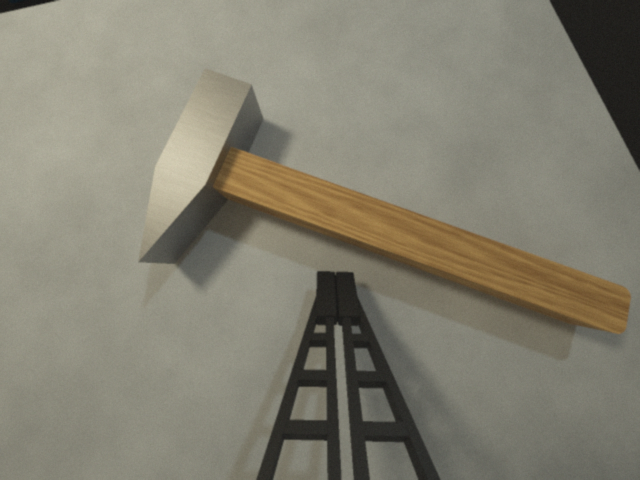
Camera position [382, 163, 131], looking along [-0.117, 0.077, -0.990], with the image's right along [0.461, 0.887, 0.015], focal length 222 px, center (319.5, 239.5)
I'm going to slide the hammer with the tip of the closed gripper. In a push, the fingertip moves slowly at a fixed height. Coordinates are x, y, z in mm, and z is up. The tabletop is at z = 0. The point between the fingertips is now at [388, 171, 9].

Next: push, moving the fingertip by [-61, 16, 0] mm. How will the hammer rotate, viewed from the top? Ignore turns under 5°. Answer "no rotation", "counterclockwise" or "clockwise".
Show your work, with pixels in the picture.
The push goes from [334, 276] to [310, 168].
In the picture, it goes mostly up.
The center of mass is at [232, 168].
The push's line passes right of the center of mass.
Pushing up, right of the center of mass, turns it counterclockwise.
Answer: counterclockwise
